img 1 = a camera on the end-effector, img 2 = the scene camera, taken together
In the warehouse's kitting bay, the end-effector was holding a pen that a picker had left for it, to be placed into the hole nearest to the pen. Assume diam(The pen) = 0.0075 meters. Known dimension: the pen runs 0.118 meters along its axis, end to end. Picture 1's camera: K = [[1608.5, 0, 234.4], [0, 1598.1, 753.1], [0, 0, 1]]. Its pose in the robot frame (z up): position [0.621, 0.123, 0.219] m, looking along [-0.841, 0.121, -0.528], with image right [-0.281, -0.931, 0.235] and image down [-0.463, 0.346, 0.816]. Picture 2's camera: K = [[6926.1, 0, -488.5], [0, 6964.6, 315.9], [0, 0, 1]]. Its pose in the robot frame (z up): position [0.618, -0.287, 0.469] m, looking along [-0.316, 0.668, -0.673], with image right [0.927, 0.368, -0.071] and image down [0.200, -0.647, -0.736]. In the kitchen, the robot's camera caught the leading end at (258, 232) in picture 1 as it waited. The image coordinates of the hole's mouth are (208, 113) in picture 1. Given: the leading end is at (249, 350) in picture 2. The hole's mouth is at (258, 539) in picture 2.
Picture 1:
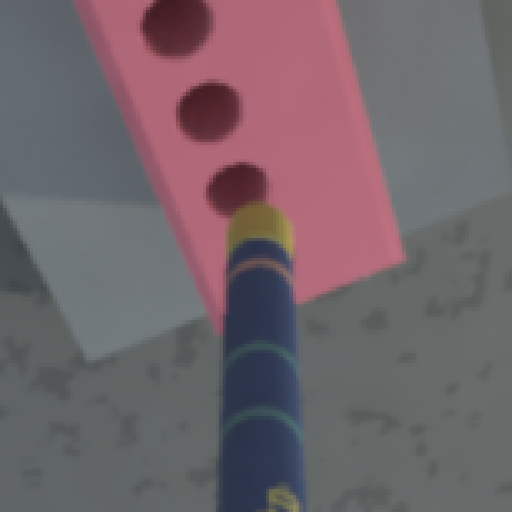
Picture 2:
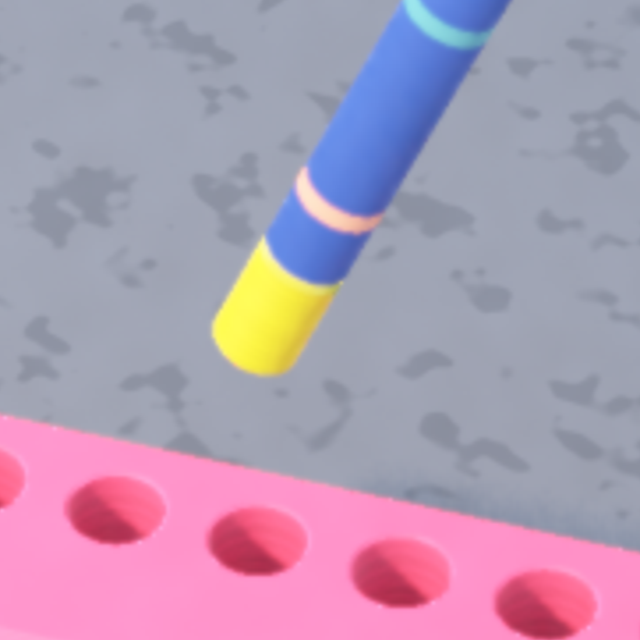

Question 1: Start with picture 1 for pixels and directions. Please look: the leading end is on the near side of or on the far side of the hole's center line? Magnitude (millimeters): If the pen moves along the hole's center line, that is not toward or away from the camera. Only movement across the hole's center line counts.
0.6 mm to the far side
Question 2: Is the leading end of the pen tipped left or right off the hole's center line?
right
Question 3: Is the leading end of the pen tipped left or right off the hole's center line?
right
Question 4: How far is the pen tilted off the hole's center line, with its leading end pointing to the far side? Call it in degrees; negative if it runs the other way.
+22.5
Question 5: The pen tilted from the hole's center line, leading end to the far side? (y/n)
yes
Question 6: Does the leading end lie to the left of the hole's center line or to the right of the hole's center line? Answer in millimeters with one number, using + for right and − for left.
+0.6
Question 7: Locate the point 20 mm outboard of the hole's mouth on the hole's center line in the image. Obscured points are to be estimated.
(247, 217)
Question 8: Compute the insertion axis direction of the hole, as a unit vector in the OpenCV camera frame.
[-0.23, -0.82, 0.53]
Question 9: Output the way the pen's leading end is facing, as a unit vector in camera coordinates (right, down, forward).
[0.01, -0.62, 0.79]
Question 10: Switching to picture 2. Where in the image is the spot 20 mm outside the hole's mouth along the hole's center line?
(258, 368)
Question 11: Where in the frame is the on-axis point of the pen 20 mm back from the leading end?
(347, 184)
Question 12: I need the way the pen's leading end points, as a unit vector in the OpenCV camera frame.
[-0.33, 0.68, 0.65]
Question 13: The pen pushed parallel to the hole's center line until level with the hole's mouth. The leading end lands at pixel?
(249, 542)
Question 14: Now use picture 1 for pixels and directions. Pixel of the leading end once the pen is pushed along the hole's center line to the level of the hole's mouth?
(214, 115)
